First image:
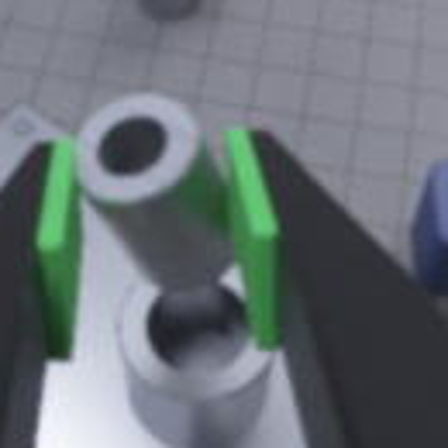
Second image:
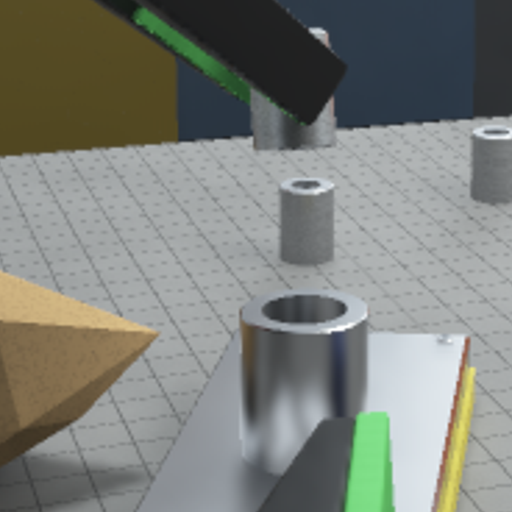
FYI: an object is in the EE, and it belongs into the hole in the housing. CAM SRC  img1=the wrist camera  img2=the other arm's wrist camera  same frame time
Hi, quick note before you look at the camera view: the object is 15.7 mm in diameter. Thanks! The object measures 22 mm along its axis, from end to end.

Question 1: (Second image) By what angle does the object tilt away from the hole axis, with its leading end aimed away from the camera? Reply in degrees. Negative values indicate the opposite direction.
-17
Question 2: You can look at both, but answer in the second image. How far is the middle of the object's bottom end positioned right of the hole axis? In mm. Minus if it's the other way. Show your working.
Leading end at (295, 148), hole at (304, 309)
Gap along the axis ≈ 32.1 mm
Pushed straight in, it lands at (296, 307)
Its miss has a component of 7.5 px left
Scale that way ≈ 5.18 px/mm
Offset = 7.5 / 5.18 = 1.4 mm
Final answer: -1.4
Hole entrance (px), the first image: (198, 325)
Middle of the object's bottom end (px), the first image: (188, 239)
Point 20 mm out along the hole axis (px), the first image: (199, 272)
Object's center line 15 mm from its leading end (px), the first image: (151, 178)
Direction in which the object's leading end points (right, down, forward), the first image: [0.30, 0.69, 0.66]
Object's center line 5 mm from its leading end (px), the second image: (293, 122)
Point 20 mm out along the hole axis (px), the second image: (303, 210)
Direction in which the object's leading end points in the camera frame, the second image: [0.08, 0.99, -0.06]
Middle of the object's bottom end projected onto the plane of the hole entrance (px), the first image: (189, 330)
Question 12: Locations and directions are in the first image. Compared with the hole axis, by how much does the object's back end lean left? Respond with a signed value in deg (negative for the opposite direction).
17
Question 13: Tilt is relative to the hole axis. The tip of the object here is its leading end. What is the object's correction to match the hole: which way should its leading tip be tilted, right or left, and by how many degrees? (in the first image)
Left, 17 degrees
